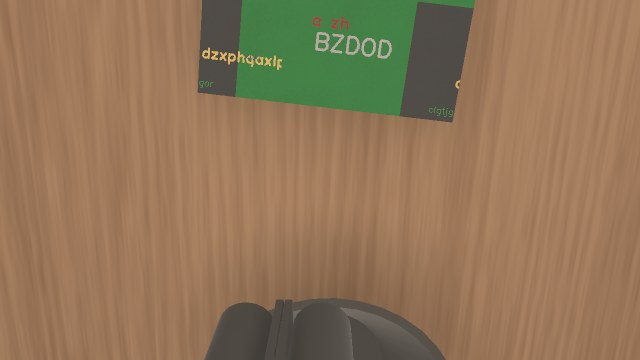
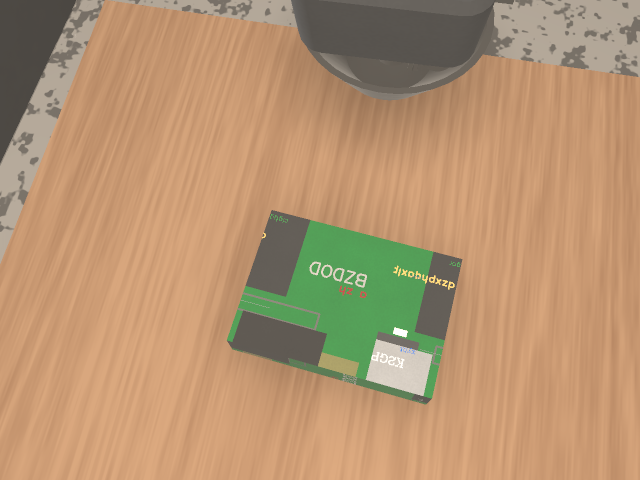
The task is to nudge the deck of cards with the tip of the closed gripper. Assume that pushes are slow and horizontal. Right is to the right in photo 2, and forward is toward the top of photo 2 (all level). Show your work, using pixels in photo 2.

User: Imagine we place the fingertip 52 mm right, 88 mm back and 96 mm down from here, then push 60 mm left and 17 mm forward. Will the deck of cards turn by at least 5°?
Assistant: Center of mass: (346, 304)
Path: (516, 348) to (381, 312)
The line of the push goes through the center of mass.
That leaves almost no lever to turn it.
Answer: No
